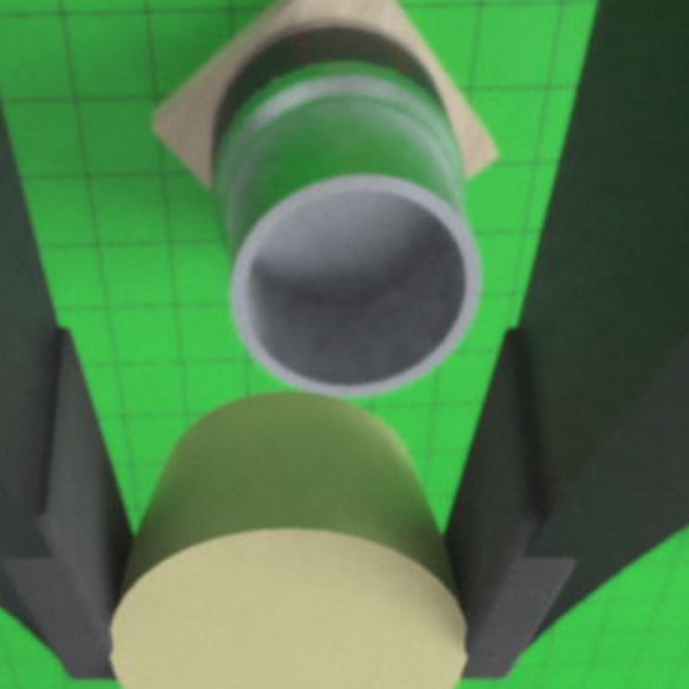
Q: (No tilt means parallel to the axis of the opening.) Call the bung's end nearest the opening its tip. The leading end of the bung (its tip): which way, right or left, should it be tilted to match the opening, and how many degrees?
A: Left, 3°
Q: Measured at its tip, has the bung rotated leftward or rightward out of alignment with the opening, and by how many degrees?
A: Rightward, 3°
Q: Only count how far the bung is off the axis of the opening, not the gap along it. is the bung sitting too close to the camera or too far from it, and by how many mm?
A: too close to the camera, 9.4 mm
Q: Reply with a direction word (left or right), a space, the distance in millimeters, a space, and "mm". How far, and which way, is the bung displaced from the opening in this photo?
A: left 11.8 mm
